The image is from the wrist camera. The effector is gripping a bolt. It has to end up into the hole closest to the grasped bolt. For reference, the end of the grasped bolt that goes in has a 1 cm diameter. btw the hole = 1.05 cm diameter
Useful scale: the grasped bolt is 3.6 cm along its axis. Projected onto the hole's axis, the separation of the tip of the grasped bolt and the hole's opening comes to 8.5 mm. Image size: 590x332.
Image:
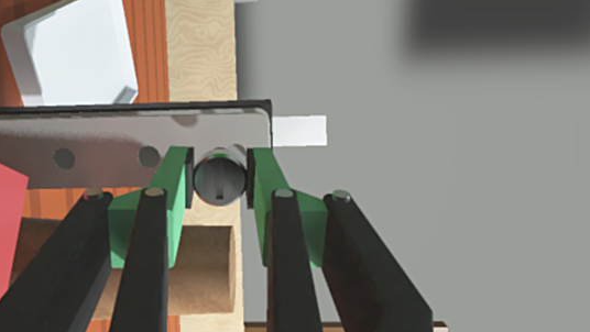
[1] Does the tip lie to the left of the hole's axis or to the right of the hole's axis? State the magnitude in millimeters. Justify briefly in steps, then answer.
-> Tip at (220, 157), hole at (235, 155)
Gap along the axis ≈ 8.5 mm
Pushed straight in, it lands at (222, 153)
Its miss has a component of 13.2 px to the left
Scale that way ≈ 2.22 px/mm
Offset = 13.2 / 2.22 = 5.9 mm
So: Left, 5.9 mm

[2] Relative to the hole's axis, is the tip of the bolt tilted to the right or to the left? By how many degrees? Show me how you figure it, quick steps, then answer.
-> Tip at (220, 157)
30 mm back along its center line: (220, 176)
If it were straight, that would be at (211, 176)
The difference has a component of 8.1 px to the right
At about 2.81 px/mm, that's 8.1 / 2.81 = 2.9 mm
Its tail end leans asin(2.9 / 30) = 6° that way, so its tip points to the left
So: Left, 6 deg
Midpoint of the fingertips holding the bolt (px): (220, 168)
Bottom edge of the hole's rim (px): (235, 166)
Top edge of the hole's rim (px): (235, 143)
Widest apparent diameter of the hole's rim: 23 px
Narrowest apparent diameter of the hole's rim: 23 px
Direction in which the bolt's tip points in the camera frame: [-0.05, -0.17, 0.98]
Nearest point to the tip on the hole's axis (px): (234, 159)
